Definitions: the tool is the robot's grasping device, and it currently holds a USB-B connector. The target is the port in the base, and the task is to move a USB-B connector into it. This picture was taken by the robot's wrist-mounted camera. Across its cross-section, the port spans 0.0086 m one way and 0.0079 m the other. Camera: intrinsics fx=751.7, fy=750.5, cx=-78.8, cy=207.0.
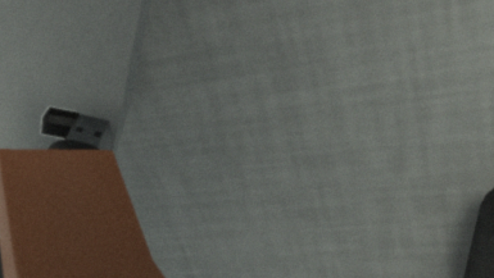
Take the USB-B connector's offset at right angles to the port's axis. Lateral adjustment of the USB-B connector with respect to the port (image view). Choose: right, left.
Left
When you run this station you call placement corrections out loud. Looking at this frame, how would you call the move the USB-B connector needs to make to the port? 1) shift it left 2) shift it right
1
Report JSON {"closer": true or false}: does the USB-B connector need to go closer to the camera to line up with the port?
{"closer": false}
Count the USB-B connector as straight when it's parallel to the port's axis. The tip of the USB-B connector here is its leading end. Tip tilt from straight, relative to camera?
8° away from the camera.
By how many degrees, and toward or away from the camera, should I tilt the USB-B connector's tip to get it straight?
8 degrees, toward the camera.
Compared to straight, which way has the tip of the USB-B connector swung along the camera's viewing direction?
Away from the camera
